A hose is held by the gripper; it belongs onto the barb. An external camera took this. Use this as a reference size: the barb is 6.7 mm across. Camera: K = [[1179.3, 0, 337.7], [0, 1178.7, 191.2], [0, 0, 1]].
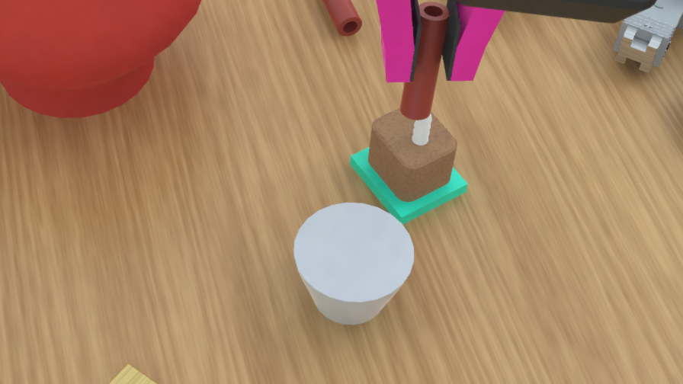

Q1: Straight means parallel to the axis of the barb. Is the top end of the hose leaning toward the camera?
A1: No
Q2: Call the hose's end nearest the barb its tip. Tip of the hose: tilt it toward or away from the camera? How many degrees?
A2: Away, 10°
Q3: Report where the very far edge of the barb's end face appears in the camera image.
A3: (425, 108)
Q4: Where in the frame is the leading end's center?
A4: (415, 110)
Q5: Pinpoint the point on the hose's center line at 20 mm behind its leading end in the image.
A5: (422, 70)
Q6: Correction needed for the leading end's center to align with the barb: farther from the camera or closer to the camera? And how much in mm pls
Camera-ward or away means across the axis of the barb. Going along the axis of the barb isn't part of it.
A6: 1.0 mm farther
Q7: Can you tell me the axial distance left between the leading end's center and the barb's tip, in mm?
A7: 1.4
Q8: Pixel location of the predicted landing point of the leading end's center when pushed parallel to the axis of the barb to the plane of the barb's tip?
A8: (414, 113)
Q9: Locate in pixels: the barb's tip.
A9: (424, 112)
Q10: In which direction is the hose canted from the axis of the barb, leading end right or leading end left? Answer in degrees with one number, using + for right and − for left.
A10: -1
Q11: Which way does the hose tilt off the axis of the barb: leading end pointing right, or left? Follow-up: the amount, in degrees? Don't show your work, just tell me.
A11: 1 degree left
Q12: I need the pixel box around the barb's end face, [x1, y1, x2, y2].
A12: [417, 108, 431, 117]
